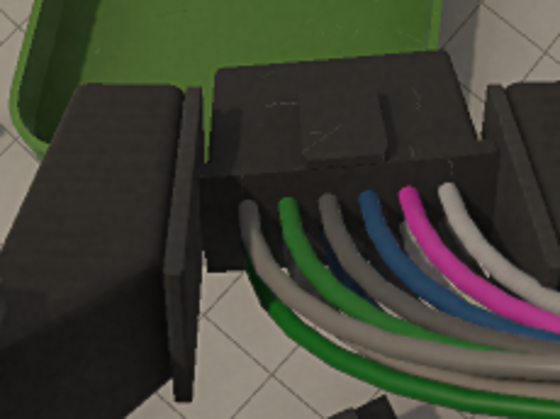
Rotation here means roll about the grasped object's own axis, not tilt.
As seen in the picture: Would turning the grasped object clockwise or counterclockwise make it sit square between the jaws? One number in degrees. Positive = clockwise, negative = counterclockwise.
5
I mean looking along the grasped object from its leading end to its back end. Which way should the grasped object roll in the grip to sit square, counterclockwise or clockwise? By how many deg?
5° counterclockwise
